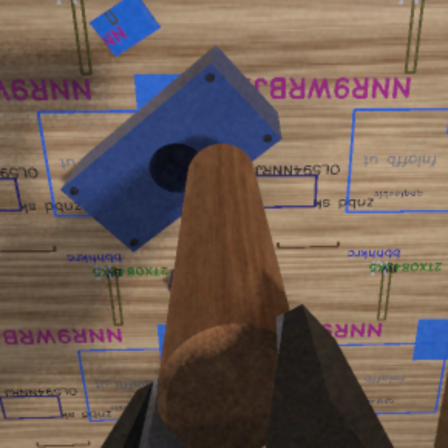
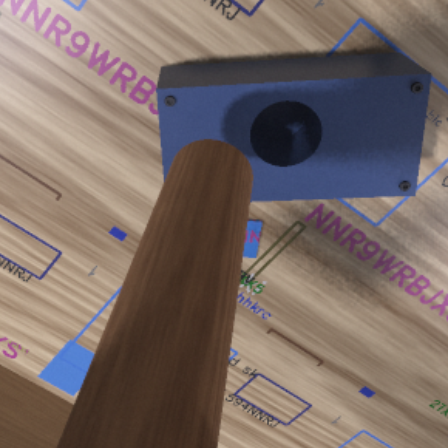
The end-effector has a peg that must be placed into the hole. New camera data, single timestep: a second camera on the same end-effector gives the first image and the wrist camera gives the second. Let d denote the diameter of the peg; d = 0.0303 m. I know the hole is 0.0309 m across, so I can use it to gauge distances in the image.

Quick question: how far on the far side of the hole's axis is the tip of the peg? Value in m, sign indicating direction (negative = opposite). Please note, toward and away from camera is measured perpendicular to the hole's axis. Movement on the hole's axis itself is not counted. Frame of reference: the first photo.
-0.0248
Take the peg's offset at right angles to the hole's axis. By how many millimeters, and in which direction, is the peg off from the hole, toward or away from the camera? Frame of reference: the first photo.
24.8 mm toward the camera
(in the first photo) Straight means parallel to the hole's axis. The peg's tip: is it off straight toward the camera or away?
Away, by 10.4°.
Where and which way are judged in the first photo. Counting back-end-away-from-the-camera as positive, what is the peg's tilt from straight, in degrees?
-10.4 degrees
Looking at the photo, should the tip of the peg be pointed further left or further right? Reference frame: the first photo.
It should be pointed further right.
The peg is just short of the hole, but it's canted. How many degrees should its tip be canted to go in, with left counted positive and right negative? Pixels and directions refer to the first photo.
-2.4°
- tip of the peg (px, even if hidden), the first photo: [221, 174]
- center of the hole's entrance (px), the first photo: [177, 168]
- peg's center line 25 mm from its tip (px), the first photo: [222, 197]
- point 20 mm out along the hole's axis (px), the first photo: [171, 188]
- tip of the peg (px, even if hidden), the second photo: [212, 173]
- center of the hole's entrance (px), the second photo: [285, 134]
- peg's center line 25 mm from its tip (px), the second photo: [201, 212]
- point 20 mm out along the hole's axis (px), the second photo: [293, 153]
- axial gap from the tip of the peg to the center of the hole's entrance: 0.0389 m
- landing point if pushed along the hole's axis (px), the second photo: [209, 132]
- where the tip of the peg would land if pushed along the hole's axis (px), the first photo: [225, 136]
